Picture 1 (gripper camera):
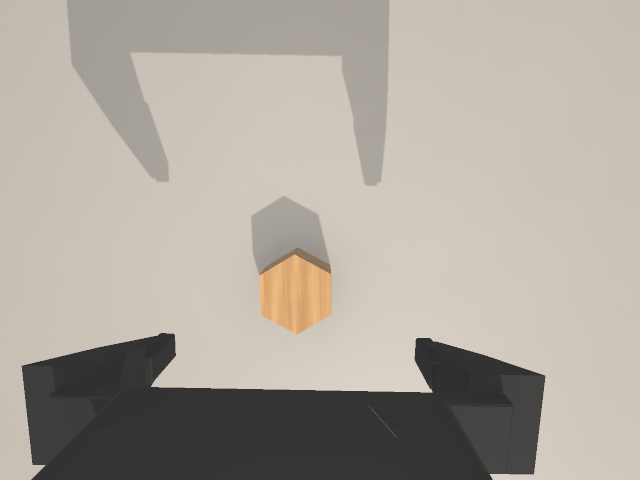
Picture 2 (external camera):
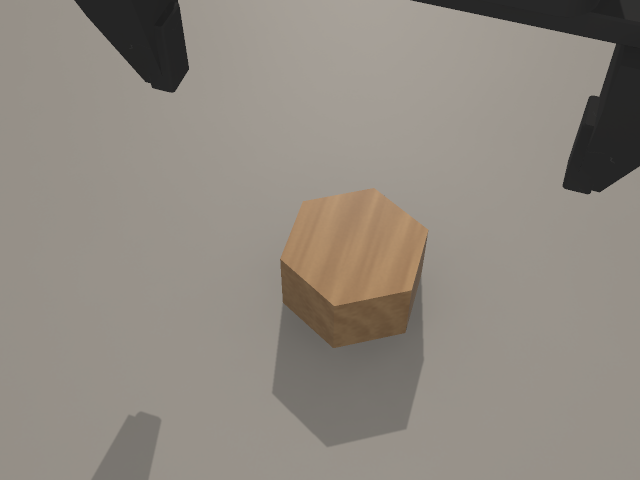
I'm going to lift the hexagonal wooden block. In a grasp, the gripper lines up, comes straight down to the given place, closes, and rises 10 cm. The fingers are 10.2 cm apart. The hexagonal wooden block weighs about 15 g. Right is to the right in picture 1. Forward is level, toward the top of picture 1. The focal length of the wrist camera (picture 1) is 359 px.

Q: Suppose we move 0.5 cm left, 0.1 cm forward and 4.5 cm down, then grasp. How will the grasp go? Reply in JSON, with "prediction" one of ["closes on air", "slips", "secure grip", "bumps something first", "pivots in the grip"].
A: {"prediction": "secure grip"}

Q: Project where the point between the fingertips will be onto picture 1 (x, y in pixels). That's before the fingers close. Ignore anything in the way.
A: (292, 308)

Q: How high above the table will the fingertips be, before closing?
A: 1.1 cm
